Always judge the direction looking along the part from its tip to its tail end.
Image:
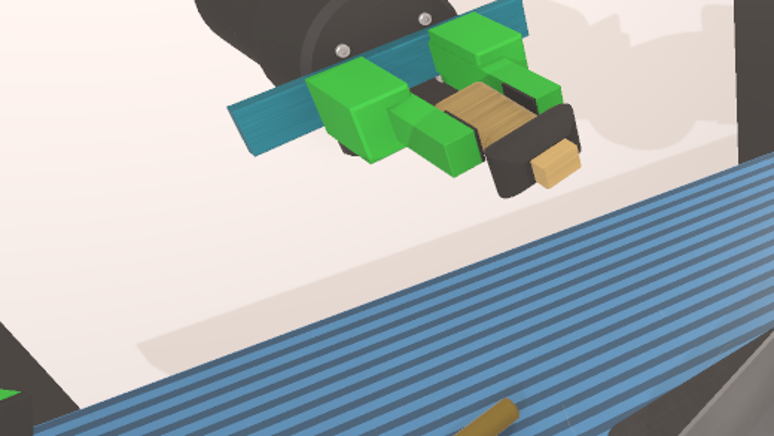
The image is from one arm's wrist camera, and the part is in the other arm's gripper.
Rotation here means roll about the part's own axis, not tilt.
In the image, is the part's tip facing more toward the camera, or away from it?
toward
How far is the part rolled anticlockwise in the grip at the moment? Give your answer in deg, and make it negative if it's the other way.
4
